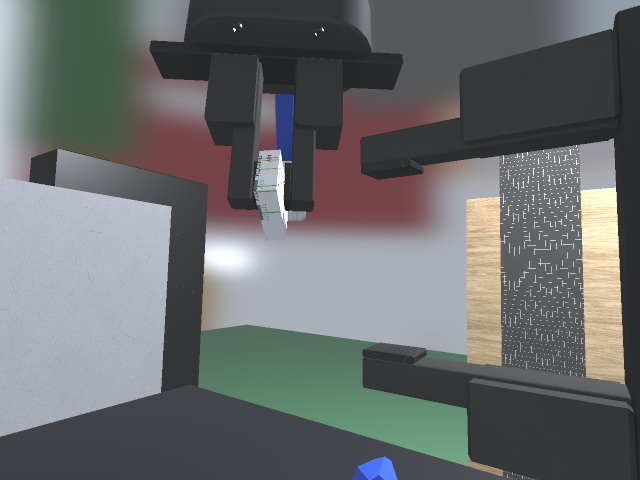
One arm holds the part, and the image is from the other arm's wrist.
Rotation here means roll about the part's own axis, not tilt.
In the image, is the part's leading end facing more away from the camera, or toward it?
toward
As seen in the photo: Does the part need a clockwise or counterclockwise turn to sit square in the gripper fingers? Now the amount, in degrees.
7° clockwise
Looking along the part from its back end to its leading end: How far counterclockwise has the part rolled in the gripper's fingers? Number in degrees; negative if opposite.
-7
